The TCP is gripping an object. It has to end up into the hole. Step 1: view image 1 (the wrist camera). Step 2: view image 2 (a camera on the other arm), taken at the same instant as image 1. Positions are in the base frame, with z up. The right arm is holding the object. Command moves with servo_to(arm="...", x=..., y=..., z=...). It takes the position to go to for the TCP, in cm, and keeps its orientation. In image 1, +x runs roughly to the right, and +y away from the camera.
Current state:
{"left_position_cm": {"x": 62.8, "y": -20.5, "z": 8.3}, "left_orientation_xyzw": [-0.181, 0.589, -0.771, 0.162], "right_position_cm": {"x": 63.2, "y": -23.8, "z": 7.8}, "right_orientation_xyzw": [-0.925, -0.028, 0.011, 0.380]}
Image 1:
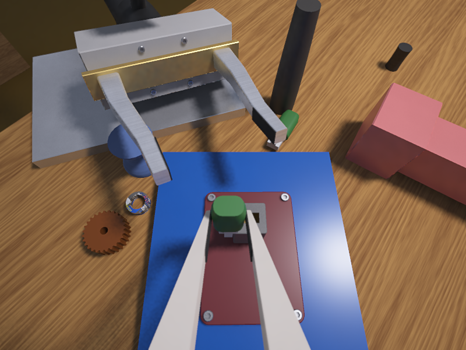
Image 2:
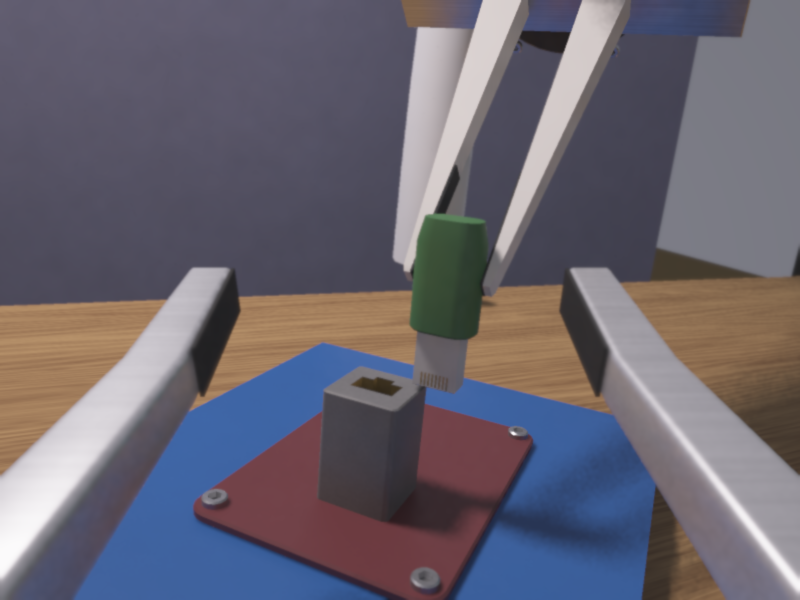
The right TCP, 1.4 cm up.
servo_to(arm="right", x=63.2, y=-23.8, z=9.2)
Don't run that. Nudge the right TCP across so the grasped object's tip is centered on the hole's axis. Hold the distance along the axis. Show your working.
Now at {"x": 63.2, "y": -23.8, "z": 7.8}
Move by {"x": 1.4, "y": 0.8, "z": 0.0}
x: 63.2 + 1.4 = 64.6
y: -23.8 + 0.8 = -23.0
z: 7.8 + 0.0 = 7.8
Answer: servo_to(arm="right", x=64.6, y=-23.0, z=7.8)
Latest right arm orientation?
[-0.925, -0.028, 0.011, 0.380]
